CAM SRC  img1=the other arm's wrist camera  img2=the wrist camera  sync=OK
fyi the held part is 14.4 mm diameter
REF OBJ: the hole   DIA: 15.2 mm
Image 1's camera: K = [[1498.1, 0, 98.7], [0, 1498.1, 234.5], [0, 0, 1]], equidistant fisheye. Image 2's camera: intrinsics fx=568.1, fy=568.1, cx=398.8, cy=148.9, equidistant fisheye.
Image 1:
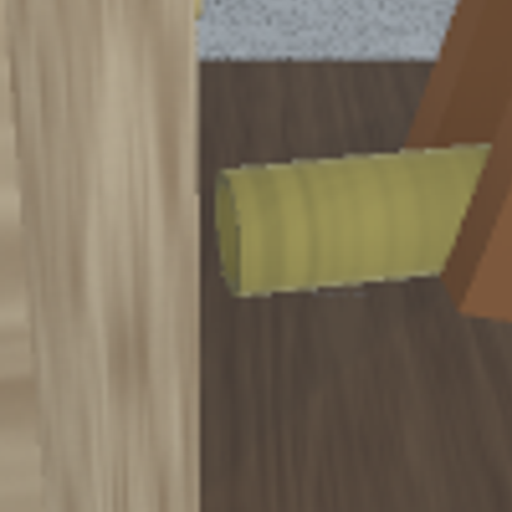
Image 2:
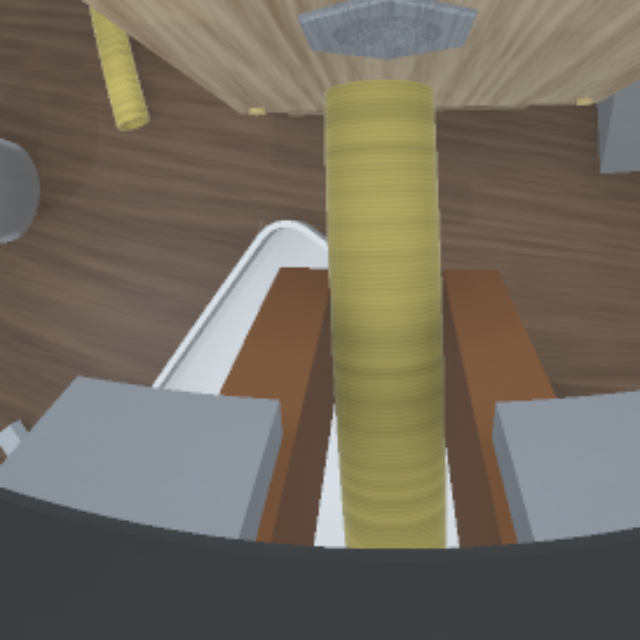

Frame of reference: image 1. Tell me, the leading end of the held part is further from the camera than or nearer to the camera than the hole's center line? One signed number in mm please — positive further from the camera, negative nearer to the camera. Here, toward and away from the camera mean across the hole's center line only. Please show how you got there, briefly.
Image 1: tip at (228, 233), hole at (147, 260)
Image 2: tip at (379, 92), hole at (387, 34)
Let g be the gap along the axis, d the offset away from image 1's camera, and s the offset downward in image 1
s ≈ -2.1 mm
In image 1 it looks 9.2 mm out along the axis: 0.99 g - 0.13 d = 9.2
In image 2 it looks -1.4 mm across the axis (right is positive): 0.86 d - 0.52 s = -1.4
Solving: g = 8.9 mm, d = -2.9 mm
Answer: -2.9
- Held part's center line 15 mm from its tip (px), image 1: (356, 219)
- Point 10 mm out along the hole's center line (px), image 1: (234, 251)
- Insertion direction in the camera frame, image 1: [-0.99, 0.10, -0.10]
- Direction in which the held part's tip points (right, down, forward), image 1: [-0.99, 0.10, -0.10]
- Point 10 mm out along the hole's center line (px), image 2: (389, 104)
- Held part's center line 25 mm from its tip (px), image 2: (385, 285)
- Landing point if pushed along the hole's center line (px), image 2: (377, 27)
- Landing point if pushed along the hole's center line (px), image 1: (149, 241)
